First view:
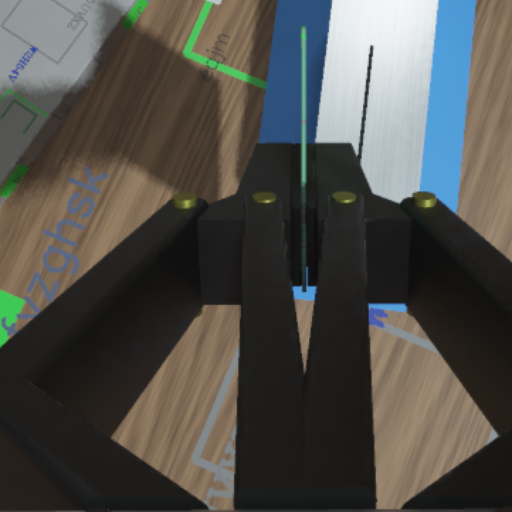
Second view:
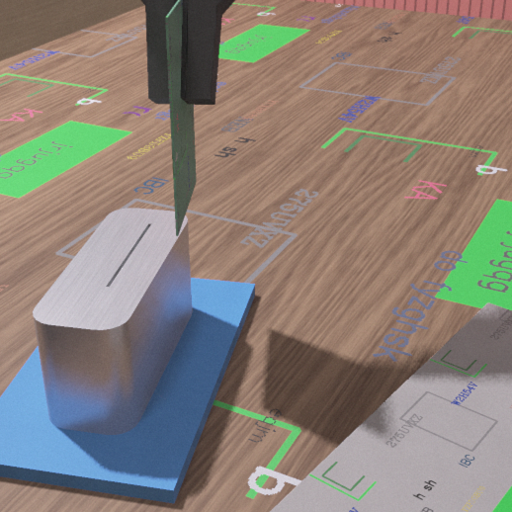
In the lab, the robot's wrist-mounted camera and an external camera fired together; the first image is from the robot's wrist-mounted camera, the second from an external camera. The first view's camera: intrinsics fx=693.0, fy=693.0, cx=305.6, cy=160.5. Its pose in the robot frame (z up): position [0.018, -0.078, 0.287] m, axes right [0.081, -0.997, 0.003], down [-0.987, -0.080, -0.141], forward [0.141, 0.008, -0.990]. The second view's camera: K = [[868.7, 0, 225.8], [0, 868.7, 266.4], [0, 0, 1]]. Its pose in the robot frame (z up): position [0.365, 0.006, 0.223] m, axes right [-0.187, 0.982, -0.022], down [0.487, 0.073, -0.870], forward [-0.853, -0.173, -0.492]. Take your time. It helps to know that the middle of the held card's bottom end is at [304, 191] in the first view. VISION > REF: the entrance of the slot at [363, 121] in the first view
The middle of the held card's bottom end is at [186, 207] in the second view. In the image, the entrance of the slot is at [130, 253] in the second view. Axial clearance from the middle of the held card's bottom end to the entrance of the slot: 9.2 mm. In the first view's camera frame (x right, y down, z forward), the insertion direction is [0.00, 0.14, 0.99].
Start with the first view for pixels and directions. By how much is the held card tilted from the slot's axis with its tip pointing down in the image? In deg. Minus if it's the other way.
-0.8

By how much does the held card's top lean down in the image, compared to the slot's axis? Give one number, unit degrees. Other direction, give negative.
+0.8

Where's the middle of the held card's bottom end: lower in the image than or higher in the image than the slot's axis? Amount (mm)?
Lower, 24.9 mm

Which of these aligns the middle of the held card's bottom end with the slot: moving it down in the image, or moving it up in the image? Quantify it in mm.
Up, 24.9 mm

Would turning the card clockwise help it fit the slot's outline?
Yes.

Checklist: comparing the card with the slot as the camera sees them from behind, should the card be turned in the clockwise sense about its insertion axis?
Yes
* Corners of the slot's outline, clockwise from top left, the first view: [369, 47], [373, 47], [357, 197], [353, 196]
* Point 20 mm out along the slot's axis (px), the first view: [368, 108]
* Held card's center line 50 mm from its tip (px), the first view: [304, 174]
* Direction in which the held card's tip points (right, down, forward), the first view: [0.00, 0.13, 0.99]
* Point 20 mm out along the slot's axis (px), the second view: [126, 209]
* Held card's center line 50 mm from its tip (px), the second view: [182, 93]
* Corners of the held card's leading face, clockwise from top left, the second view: [193, 184], [195, 184], [178, 234], [176, 234]
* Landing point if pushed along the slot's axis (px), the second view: [187, 227]
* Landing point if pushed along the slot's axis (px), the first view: [304, 193]

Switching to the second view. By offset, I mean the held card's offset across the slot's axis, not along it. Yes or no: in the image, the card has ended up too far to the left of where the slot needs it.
No
